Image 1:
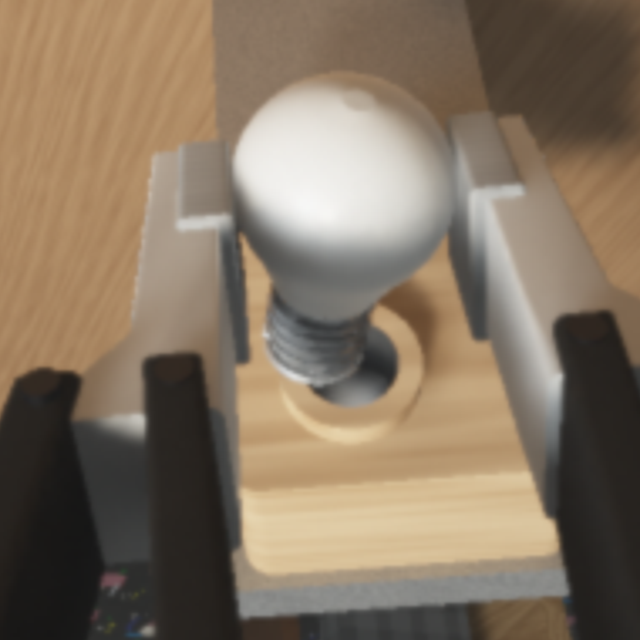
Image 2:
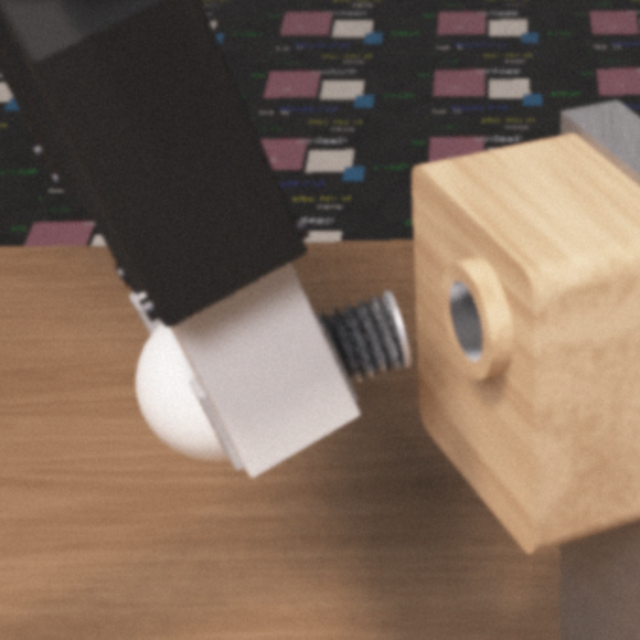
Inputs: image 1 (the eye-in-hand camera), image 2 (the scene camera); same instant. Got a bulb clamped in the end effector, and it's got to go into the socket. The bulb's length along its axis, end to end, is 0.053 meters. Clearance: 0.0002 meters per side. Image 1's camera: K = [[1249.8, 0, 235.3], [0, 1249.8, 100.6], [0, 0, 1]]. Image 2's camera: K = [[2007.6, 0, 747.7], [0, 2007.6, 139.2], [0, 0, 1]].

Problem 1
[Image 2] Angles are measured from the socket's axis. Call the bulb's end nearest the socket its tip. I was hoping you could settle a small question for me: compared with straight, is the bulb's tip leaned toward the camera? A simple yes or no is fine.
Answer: Yes
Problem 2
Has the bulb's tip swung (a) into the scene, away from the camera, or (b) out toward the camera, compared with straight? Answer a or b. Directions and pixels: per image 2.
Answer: b
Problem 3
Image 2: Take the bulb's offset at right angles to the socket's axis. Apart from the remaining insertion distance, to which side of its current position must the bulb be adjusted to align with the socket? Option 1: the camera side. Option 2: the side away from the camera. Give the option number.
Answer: 2
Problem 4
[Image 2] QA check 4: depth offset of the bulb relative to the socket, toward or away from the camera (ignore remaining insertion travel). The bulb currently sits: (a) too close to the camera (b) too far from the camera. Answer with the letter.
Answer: a
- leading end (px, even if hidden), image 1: (313, 345)
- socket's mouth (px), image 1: (349, 362)
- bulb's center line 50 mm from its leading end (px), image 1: (355, 116)
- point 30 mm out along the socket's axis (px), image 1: (345, 269)
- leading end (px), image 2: (400, 328)
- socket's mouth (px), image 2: (466, 321)
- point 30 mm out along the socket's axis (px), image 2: (331, 354)
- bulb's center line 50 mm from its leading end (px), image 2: (154, 398)
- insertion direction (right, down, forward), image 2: [0.85, -0.19, 0.49]
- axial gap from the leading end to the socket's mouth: 17.3 mm
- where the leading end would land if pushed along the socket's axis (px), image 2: (477, 309)
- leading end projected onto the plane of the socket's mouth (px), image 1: (317, 395)
